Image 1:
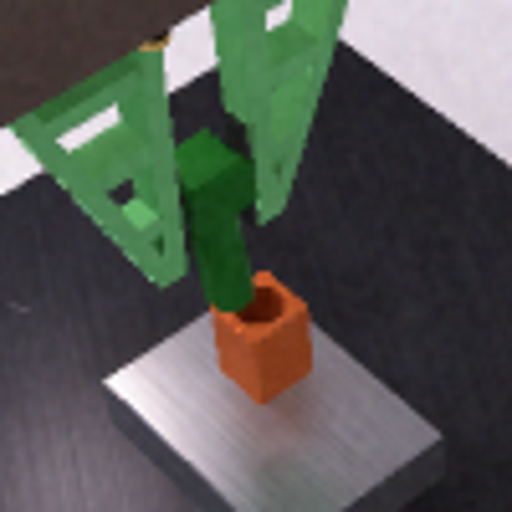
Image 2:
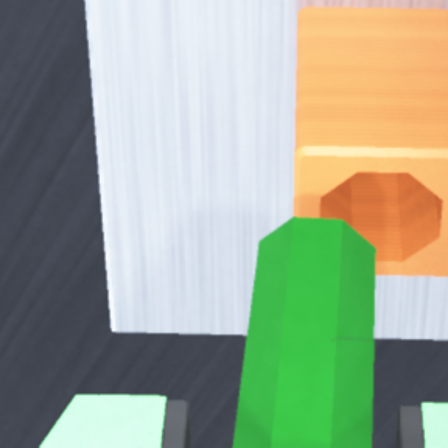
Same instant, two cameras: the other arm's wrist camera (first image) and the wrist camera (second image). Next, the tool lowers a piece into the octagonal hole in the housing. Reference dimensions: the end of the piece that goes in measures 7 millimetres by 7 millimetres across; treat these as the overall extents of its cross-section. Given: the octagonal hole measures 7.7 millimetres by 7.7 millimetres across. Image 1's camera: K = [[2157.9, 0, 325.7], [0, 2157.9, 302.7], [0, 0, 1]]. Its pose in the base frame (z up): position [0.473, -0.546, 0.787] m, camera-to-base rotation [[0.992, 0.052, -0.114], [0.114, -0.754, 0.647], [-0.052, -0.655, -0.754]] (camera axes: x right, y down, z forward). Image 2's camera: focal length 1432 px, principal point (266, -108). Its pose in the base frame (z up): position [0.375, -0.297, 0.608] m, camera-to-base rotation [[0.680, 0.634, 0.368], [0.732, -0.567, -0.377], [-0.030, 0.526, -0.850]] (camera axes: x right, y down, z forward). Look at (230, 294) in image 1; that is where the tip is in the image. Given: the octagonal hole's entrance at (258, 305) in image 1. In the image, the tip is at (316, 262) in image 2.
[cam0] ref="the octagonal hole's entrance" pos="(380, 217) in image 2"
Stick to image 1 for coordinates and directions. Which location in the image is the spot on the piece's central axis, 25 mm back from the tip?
(201, 175)

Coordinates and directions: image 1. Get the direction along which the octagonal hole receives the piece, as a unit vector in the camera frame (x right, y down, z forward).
[0.05, 0.65, 0.75]

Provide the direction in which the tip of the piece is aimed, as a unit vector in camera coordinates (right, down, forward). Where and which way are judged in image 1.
[0.13, 0.66, 0.74]

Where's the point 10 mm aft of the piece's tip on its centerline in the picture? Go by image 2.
(307, 393)

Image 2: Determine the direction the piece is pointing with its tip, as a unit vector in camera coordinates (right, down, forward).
[0.08, -0.47, 0.88]

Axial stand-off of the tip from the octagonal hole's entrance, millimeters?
5.0 mm

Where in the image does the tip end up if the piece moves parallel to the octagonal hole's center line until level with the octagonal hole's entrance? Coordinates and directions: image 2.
(316, 203)

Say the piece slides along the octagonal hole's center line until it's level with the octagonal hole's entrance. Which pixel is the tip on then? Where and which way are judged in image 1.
(233, 315)

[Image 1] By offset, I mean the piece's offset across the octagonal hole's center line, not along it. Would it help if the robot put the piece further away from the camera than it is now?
Yes

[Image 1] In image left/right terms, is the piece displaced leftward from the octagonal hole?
Yes

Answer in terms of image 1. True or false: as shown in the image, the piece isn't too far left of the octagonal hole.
False

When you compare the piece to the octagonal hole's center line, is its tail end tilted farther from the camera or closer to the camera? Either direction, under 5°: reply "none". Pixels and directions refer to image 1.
none

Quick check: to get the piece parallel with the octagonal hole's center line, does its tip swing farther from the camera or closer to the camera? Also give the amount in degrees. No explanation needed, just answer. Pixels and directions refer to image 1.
farther, 1.3°

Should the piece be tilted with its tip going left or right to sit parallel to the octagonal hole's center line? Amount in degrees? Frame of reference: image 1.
left, 4.5°

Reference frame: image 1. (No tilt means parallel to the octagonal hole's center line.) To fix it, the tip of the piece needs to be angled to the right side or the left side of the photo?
It needs to be angled to the left side.

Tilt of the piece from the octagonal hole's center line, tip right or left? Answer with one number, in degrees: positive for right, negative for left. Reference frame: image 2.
2.8

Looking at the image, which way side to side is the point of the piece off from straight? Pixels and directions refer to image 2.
Right
